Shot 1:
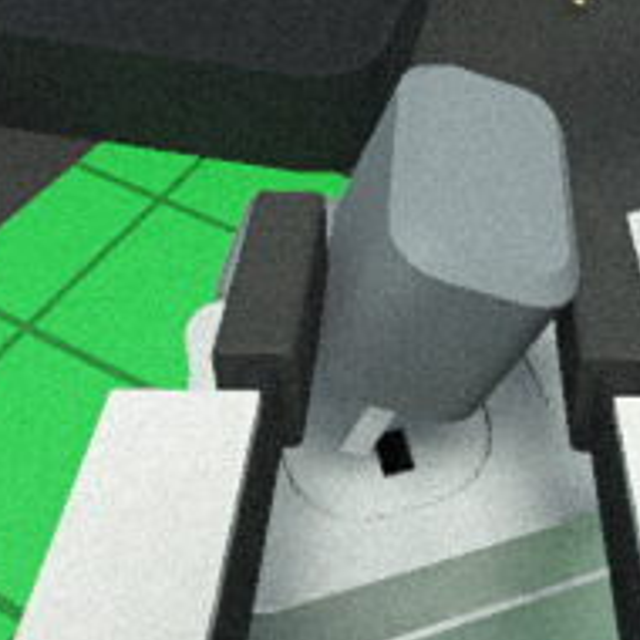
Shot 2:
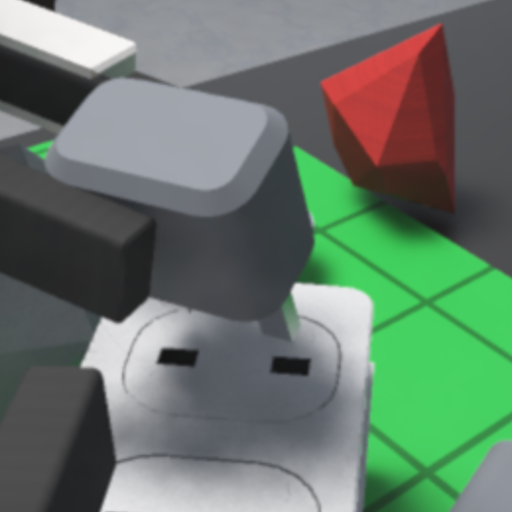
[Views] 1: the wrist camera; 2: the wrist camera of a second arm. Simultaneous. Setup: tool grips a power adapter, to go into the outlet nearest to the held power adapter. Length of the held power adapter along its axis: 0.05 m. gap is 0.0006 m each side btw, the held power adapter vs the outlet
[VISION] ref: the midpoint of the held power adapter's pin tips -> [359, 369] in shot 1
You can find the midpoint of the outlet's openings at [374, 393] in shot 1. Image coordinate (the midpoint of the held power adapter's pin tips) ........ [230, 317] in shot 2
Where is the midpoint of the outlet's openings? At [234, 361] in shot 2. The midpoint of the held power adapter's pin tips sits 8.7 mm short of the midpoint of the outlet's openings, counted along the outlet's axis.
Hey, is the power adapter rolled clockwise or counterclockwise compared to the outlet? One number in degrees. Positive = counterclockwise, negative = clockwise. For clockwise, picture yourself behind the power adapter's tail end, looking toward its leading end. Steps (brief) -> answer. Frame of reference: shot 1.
Across its leading end, its midline runs from [347, 366] to [371, 372]
Matched to the outlet, that would run from [347, 370] to [371, 368]
So it's rolled about 19° clockwise
Answer: -19
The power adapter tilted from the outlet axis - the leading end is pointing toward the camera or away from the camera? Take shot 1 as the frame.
Away
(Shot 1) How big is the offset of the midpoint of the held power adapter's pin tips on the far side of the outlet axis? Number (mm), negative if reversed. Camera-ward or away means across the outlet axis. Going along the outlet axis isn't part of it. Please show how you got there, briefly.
Shot 1: leading end at [359, 369], outlet at [374, 393]
Shot 2: leading end at [230, 317], outlet at [234, 361]
Let g be the gap along the axis, d the offset away from shot 1's camera, and s the offset to the right in shot 1
s ≈ -2.4 mm
In shot 1 it looks 3.5 mm out along the axis: 0.56 g + 0.83 d + 0.01 s = 3.5
In shot 2 it looks 8.5 mm out along the axis: 0.77 g - 0.28 d - 0.58 s = 8.5
Solving: g = 8.7 mm, d = -1.6 mm
Answer: -1.6
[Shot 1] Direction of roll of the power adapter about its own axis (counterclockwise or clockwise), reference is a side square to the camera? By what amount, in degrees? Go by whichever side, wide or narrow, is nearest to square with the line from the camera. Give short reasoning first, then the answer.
Across its leading end, its midline runs from [347, 366] to [371, 372]
Square to the camera, that would run from [348, 362] to [370, 376]
So it's rolled about 23° counterclockwise
Answer: Counterclockwise, 23°
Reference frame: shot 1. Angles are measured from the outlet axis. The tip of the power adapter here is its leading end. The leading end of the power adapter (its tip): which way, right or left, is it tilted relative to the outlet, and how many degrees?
Left, 19°
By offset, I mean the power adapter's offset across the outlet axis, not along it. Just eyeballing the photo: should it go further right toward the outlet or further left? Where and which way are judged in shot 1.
It should go further right.
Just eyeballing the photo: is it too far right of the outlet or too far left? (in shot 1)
It's too far left.
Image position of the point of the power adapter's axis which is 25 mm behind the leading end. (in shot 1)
[418, 277]
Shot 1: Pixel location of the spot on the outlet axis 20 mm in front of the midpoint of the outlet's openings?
[375, 314]
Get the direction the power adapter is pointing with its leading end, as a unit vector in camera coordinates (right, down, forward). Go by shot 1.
[-0.38, 0.69, 0.61]
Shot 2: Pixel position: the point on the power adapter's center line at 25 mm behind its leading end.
[199, 234]
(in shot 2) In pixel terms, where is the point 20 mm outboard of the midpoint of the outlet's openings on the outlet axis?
[232, 277]
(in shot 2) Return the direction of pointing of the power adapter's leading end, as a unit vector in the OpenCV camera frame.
[0.11, 0.61, 0.78]
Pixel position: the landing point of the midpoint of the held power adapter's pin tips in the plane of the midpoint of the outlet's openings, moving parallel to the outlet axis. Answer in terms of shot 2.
[231, 352]
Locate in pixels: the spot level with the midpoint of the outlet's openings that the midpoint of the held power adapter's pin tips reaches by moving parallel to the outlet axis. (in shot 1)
[359, 402]
